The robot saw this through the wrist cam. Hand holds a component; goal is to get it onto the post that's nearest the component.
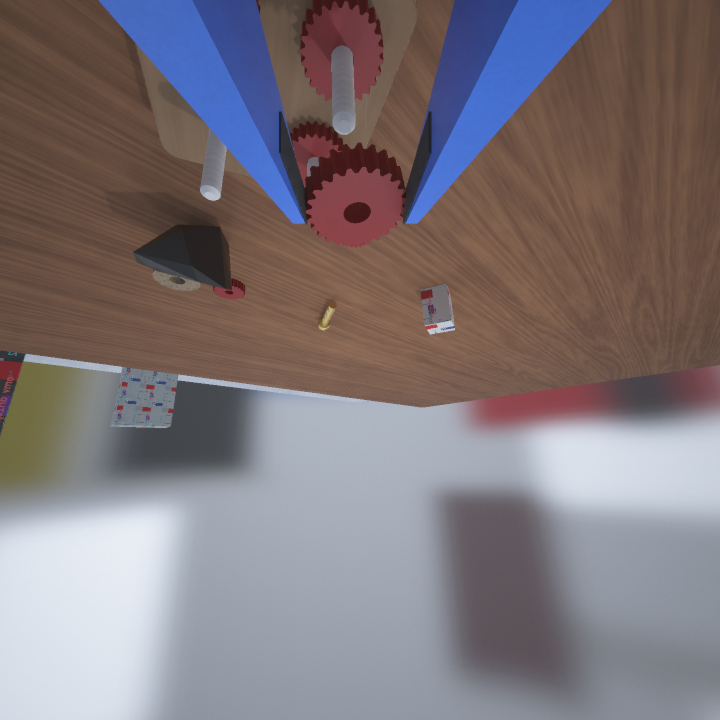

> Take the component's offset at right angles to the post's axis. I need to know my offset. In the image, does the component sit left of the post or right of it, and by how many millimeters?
Right of it, 2.7 mm
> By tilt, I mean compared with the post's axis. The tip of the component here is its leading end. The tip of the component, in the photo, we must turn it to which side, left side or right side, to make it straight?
right
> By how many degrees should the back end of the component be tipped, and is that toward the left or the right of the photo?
6°, toward the left.
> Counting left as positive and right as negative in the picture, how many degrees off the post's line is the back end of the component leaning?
-6°
